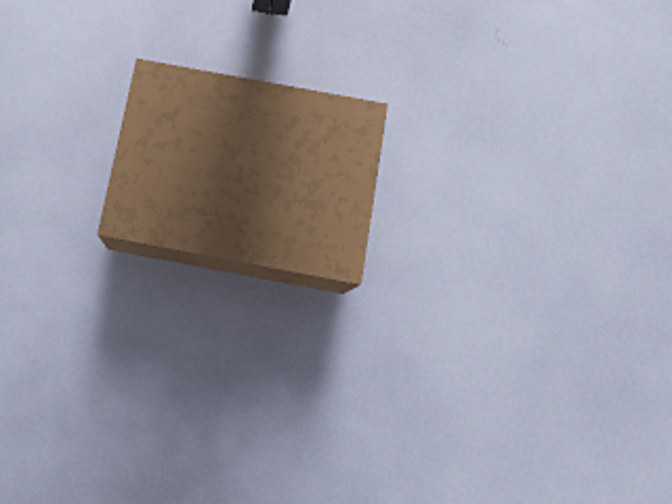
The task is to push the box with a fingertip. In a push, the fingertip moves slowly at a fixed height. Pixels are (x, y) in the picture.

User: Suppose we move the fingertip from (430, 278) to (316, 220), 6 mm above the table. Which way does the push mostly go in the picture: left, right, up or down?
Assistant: left

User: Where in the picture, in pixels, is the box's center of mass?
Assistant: (242, 179)

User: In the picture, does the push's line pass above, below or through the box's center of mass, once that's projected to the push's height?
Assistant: Through it

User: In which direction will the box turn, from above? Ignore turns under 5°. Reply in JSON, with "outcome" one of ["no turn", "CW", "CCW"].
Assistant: {"outcome": "no turn"}
